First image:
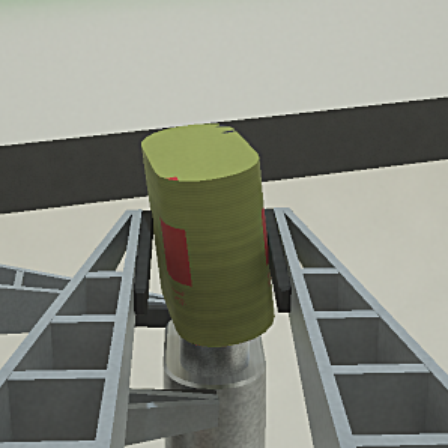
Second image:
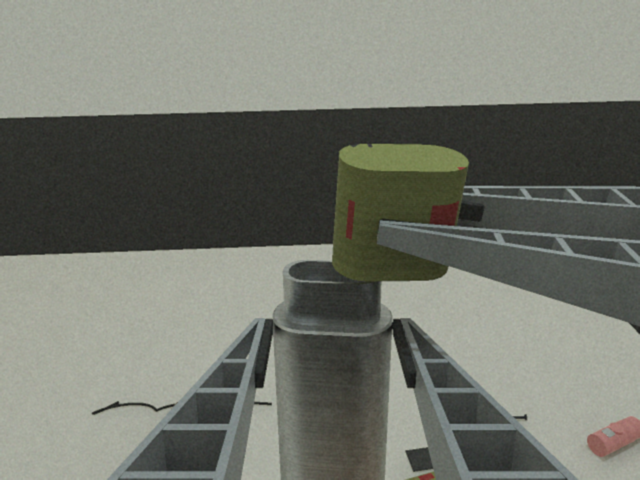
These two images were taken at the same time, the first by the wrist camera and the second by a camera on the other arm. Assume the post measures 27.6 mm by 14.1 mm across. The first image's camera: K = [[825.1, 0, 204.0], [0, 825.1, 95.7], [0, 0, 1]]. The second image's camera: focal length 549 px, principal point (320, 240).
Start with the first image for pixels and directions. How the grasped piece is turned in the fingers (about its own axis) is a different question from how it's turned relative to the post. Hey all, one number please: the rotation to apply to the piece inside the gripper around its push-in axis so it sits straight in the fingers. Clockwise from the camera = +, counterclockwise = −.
12°
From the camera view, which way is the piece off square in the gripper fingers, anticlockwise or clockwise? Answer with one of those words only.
anticlockwise
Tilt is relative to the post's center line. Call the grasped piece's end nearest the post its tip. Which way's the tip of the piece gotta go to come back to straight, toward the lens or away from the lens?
Toward
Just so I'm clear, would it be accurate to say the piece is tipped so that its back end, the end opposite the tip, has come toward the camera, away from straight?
Yes
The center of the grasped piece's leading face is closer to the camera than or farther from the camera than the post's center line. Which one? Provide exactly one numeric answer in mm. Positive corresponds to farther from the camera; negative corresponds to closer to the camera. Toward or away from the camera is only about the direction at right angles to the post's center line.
-15.7
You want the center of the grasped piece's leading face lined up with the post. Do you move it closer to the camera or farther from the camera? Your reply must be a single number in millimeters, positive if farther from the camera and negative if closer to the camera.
15.7
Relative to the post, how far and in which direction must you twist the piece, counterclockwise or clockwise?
Twist it 11° clockwise.
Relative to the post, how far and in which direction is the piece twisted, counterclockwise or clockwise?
It's twisted 11° counterclockwise.
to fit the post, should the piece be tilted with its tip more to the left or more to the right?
left
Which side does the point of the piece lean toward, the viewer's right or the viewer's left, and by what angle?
The viewer's right, 6°
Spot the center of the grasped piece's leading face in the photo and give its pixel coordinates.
(215, 302)
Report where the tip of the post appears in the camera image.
(213, 283)
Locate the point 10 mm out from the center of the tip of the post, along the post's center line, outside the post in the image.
(212, 238)
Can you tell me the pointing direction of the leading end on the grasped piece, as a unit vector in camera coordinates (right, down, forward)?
[0.11, 0.96, 0.26]
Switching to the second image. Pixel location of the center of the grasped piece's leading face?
(389, 263)
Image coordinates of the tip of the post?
(332, 271)
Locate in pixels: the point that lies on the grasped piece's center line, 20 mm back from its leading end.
(398, 196)
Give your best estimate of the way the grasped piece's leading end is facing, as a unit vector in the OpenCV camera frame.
[-0.05, 0.87, 0.49]
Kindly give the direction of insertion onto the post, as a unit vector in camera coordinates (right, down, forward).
[0.01, 0.92, 0.39]
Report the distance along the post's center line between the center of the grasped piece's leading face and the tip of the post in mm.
3.2 mm
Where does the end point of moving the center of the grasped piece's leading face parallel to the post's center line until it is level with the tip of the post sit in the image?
(389, 273)
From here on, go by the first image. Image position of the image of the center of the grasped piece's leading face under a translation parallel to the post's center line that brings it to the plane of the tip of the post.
(215, 317)
